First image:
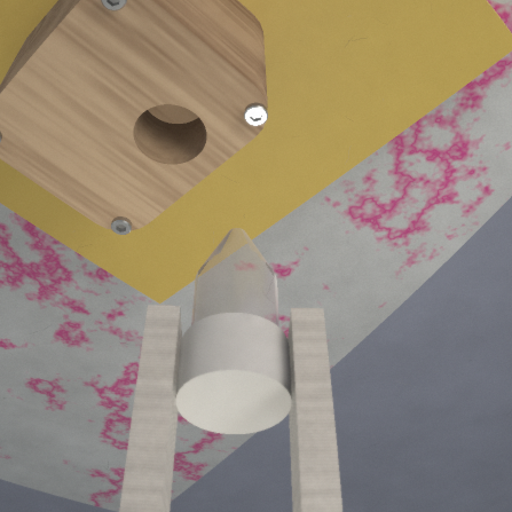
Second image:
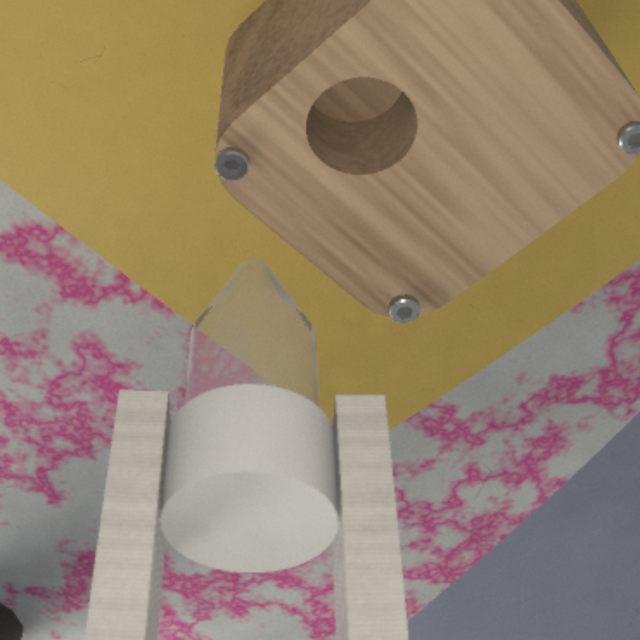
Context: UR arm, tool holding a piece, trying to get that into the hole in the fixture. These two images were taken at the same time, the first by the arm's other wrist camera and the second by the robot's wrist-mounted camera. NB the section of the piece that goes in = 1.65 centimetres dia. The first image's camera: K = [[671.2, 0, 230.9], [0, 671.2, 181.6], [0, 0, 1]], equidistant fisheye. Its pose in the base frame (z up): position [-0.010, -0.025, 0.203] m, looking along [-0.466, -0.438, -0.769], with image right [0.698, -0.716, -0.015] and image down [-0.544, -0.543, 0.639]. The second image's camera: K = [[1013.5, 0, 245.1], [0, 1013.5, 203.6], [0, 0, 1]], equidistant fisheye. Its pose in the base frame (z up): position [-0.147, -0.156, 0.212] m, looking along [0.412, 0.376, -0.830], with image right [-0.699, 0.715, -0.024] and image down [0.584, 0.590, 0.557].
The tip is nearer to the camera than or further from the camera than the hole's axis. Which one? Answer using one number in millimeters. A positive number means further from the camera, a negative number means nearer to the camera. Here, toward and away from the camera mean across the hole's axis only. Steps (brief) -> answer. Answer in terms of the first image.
The first image: tip at (237, 235), hole at (169, 135)
The second image: tip at (254, 269), hole at (361, 127)
Let g be the gap along the axis, d the offset away from the first image's camera, and s the offset to the right in the first image
s ≈ 17.8 mm
In the first image it looks 19.2 mm out along the axis: 0.59 g + 0.8 d - 0.07 s = 19.2
In the second image it looks 17.6 mm out along the axis: 0.5 g - 0.83 d - 0.24 s = 17.6
Solving: g = 38.7 mm, d = -3.0 mm
Final answer: -3.0

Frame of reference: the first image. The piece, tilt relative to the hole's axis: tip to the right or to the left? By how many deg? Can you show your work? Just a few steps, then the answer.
Tip at (237, 235)
30 mm back along its center line: (234, 342)
If it were straight, that would be at (235, 347)
The difference has a component of 1.5 px to the left
At about 5.4 px/mm, that's 1.5 / 5.4 = 0.3 mm
Its rear end leans asin(0.3 / 30) = 1° that way, so its tip points to the right
Final answer: 1° right

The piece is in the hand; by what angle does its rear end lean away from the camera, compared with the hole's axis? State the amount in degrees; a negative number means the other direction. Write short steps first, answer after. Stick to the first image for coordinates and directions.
If it were straight, the piece would be seen about 44° from end-on
It's seen about 41° from end-on
Its rear end leans 44 - 41 = 3° nearer to the camera, so its tip points further from the camera
Final answer: -3
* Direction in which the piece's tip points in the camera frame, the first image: [0.02, -0.60, 0.80]
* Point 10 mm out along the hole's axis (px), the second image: (366, 157)
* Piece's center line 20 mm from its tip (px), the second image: (252, 371)
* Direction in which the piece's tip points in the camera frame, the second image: [0.02, -0.60, 0.80]
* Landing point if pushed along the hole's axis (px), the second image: (258, 133)
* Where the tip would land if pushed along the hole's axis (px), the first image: (238, 131)

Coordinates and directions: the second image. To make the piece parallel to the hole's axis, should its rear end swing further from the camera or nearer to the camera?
Nearer

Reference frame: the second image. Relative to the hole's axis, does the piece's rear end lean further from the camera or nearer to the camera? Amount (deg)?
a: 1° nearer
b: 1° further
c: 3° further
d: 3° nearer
c

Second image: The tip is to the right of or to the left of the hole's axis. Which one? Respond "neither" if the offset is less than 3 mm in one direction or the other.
Left

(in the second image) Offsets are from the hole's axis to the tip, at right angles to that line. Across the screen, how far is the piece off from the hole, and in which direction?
18.0 mm to the left
